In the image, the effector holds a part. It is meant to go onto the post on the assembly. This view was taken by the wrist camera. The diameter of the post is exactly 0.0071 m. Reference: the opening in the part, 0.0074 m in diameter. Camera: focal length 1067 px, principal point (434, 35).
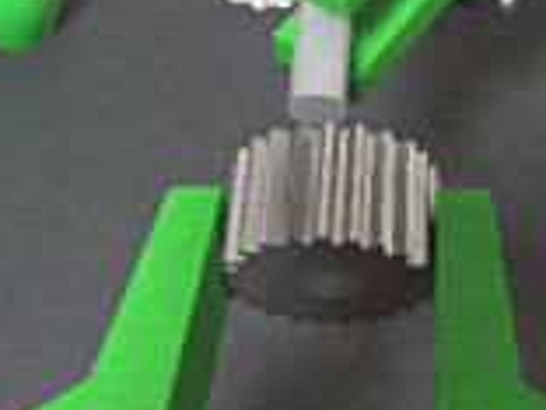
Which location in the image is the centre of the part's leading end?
(335, 176)
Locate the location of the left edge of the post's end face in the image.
(287, 108)
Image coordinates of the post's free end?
(317, 110)
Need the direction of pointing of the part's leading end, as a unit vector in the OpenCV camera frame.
[0.01, -0.81, 0.59]
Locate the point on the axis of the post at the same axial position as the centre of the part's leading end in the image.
(312, 165)
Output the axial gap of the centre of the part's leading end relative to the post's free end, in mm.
7.6 mm
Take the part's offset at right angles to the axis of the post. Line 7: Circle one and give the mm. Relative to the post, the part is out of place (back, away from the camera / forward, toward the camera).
Back, away from the camera, 2.3 mm
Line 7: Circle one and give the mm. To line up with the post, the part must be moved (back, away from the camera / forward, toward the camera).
Forward, toward the camera, 2.3 mm
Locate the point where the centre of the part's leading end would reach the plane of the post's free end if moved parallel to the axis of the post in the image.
(339, 121)
